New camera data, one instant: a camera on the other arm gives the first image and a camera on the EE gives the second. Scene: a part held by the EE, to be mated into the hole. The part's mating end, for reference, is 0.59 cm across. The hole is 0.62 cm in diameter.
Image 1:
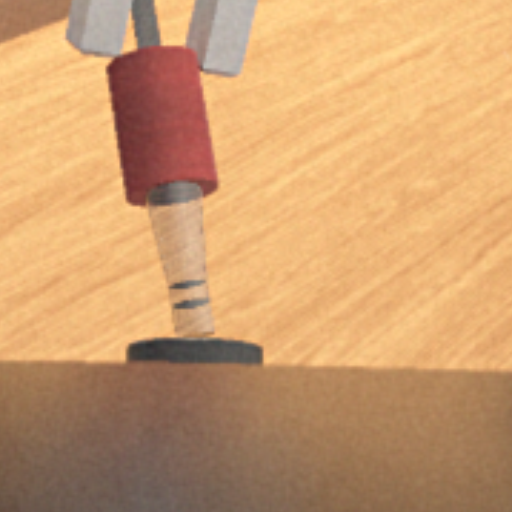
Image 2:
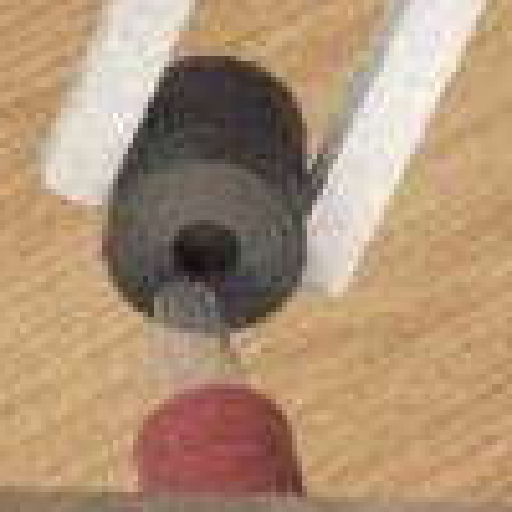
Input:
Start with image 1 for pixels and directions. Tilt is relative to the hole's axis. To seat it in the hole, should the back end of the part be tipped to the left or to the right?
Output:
right
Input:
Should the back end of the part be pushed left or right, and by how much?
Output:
Right, 10°
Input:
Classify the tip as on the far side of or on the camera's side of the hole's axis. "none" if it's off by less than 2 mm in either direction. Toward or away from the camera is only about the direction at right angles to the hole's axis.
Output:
Far side
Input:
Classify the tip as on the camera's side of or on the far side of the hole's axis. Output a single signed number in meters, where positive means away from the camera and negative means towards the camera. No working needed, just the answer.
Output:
+0.005
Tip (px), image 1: (195, 336)
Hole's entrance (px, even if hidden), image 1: (195, 346)
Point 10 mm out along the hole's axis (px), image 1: (196, 278)
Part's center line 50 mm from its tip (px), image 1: (145, 25)
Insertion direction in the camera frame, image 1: [-0.02, 1.00, -0.06]
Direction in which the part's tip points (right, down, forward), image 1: [0.16, 0.99, -0.06]
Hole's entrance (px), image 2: (205, 251)
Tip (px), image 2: (183, 301)
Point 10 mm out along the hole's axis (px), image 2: (201, 306)
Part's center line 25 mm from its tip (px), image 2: (217, 467)
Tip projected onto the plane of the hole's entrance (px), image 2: (184, 289)
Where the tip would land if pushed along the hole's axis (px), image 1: (195, 350)
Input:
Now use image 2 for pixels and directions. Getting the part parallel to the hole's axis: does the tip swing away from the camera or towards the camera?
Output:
Away
